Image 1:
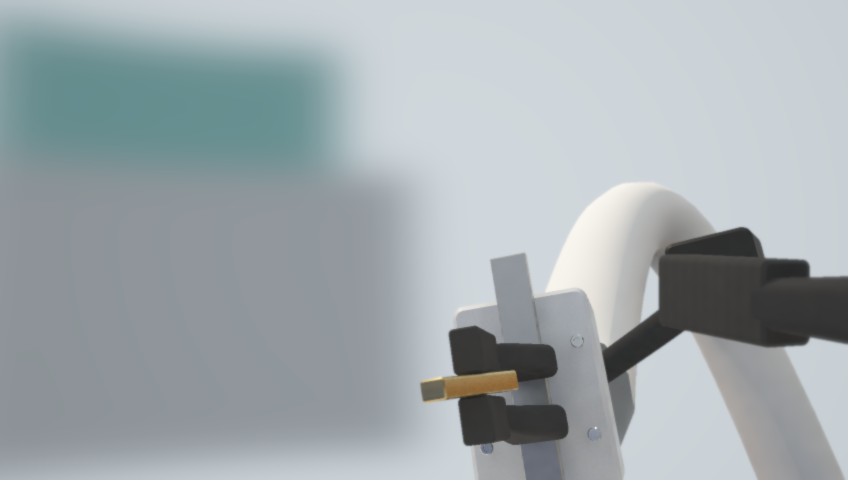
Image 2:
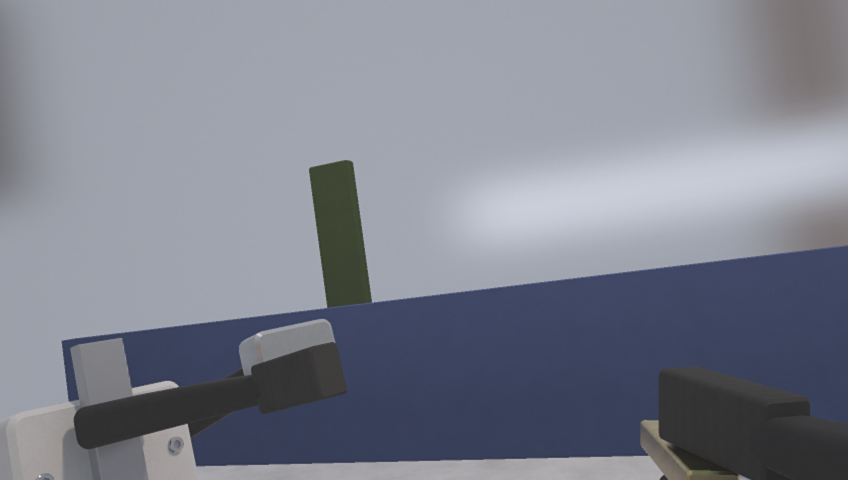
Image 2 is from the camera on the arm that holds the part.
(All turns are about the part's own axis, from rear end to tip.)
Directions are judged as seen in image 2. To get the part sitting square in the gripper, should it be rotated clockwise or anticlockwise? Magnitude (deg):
0.0°

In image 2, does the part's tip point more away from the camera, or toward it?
away
